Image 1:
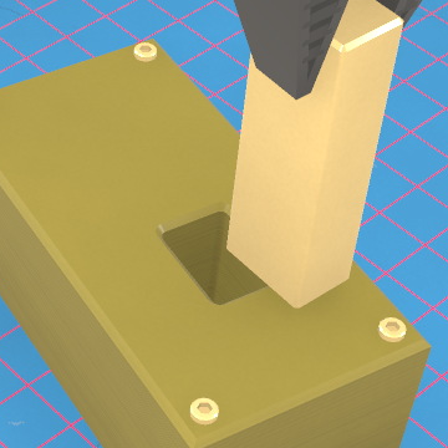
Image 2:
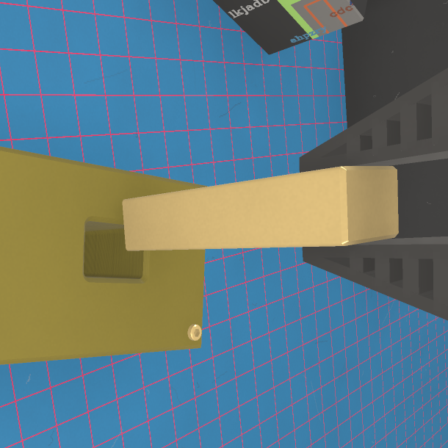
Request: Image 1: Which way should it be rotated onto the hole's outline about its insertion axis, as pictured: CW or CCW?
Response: CW
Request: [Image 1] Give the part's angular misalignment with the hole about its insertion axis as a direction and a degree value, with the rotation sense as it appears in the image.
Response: anticlockwise 8 deg
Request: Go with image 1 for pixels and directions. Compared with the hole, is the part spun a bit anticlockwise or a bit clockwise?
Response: anticlockwise
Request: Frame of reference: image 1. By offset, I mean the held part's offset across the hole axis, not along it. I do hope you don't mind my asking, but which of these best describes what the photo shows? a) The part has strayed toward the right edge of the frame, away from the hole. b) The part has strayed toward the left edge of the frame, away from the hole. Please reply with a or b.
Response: a
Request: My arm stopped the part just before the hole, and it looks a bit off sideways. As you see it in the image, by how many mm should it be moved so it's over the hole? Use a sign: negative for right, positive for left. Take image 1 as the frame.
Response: +12.9 mm
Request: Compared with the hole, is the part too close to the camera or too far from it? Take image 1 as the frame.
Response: Too close
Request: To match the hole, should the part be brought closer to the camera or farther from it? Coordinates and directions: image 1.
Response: Farther
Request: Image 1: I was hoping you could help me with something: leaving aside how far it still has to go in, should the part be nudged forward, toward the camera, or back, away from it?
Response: back
